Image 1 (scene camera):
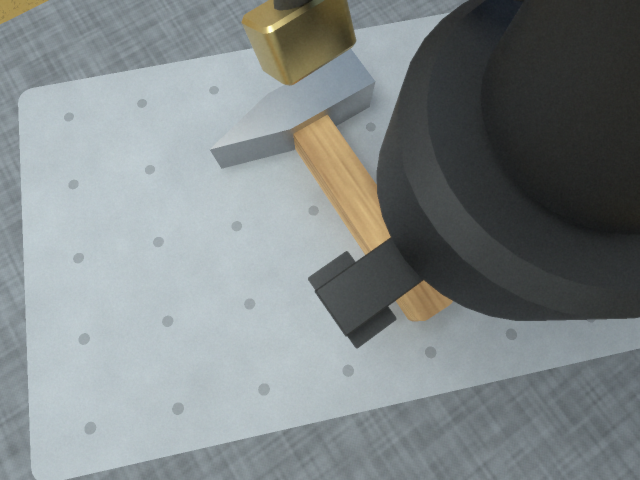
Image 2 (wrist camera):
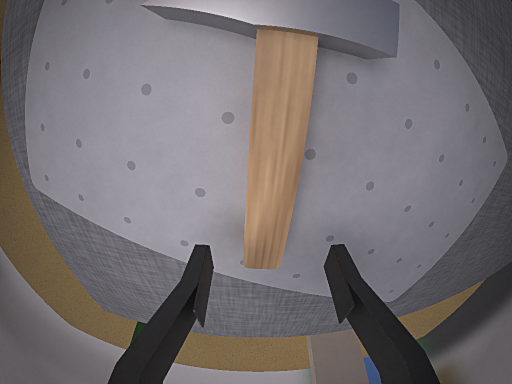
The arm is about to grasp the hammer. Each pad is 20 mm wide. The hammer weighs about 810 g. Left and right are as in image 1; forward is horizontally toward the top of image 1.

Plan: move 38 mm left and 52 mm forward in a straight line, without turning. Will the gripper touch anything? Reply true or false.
false
